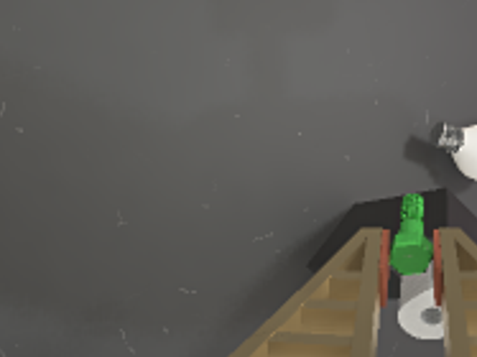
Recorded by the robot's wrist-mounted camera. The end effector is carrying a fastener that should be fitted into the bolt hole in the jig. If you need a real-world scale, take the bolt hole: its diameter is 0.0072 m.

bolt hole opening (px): (432, 316)
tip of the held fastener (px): (412, 202)
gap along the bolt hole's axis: 1.7 mm
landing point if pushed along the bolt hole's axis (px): (413, 199)
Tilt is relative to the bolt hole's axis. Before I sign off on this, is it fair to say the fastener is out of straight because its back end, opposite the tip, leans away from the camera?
No
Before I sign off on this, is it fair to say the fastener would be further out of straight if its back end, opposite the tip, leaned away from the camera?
No
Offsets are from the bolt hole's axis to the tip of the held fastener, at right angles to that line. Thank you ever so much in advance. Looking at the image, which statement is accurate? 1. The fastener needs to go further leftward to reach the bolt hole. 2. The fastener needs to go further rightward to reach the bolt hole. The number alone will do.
2
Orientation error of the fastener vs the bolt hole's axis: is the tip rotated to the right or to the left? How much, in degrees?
1° left
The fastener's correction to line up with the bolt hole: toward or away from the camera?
Away
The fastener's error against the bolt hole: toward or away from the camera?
Toward
